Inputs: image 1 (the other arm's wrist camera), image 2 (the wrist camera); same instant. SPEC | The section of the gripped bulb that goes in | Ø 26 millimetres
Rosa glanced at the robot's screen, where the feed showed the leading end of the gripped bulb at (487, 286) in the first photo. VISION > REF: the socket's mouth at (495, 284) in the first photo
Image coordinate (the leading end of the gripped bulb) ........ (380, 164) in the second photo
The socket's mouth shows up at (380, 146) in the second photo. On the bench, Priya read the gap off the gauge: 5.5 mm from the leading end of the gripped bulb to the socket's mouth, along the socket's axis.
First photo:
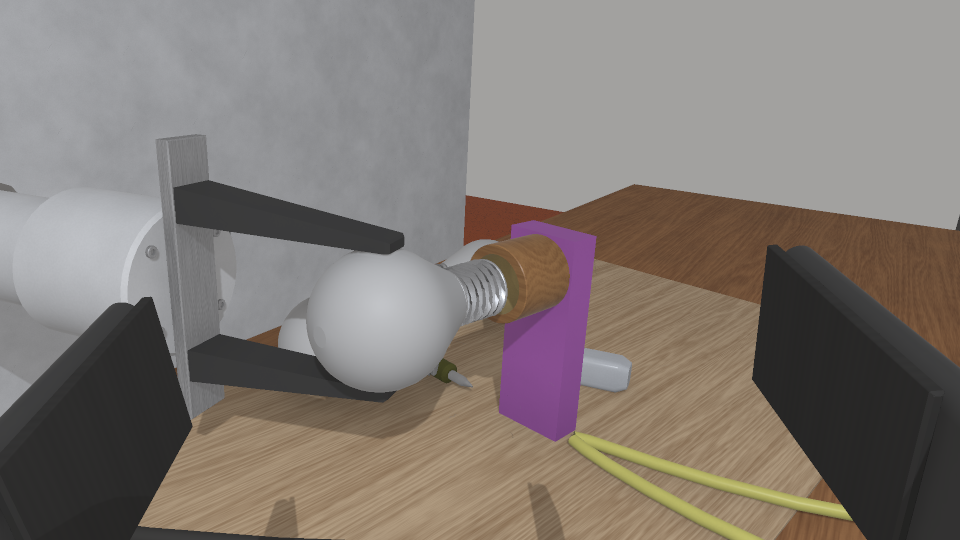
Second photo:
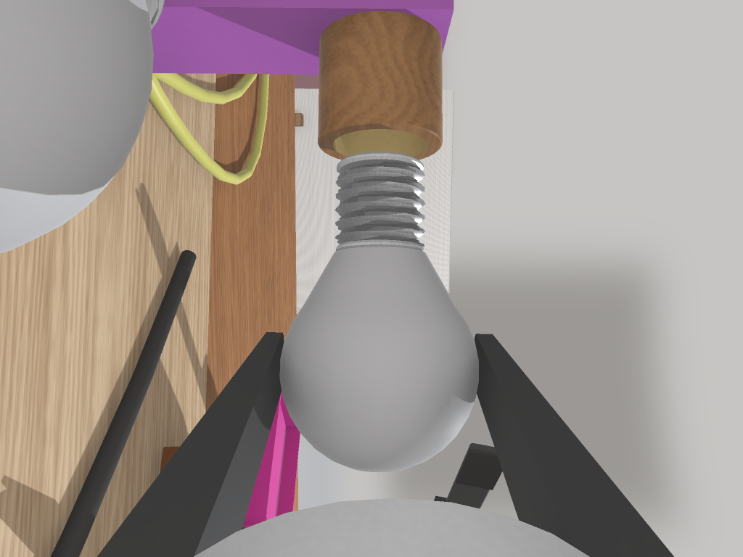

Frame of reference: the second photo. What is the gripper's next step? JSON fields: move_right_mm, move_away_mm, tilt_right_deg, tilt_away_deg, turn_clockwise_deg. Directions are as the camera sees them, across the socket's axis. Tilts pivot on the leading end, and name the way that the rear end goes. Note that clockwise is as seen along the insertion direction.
{"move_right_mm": -0.1, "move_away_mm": 0.0, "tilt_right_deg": 0, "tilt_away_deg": 0, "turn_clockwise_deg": 0}
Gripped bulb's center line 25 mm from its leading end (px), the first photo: (445, 299)
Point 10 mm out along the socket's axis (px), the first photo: (480, 289)
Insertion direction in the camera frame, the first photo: [0.69, -0.19, 0.70]
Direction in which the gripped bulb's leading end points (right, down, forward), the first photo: [0.69, -0.19, 0.70]
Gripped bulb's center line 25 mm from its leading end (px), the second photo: (379, 250)
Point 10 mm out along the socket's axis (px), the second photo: (379, 179)
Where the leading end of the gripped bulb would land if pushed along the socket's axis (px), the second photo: (380, 146)
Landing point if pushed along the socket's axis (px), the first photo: (495, 284)
